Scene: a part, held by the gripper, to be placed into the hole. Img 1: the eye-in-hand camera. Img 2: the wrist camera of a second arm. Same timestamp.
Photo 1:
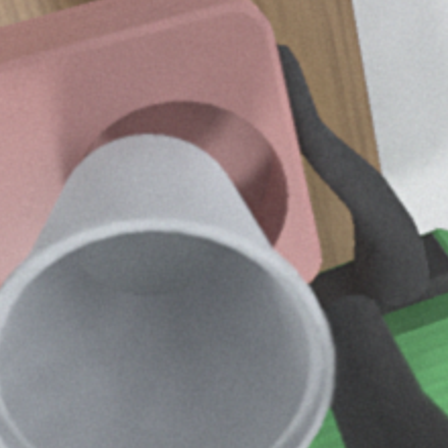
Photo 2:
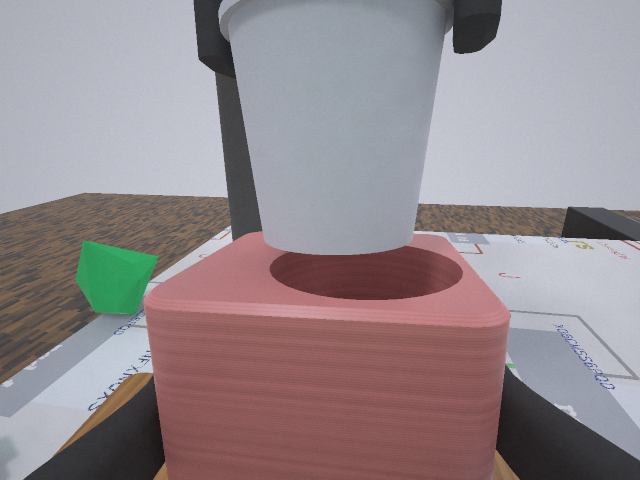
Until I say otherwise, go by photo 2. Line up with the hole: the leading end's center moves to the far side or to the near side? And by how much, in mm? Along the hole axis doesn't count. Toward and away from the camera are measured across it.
2.0 mm to the near side

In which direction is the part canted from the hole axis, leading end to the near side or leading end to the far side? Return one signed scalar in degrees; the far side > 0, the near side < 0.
-0.1
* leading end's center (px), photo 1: [148, 219]
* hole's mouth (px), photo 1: [179, 204]
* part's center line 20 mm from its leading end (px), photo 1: [150, 279]
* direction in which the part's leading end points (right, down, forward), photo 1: [-0.01, -0.31, 0.95]
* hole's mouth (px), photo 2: [363, 263]
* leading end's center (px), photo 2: [337, 235]
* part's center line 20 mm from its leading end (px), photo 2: [336, 144]
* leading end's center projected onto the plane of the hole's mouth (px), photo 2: [337, 260]
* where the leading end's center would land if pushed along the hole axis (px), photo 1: [147, 204]
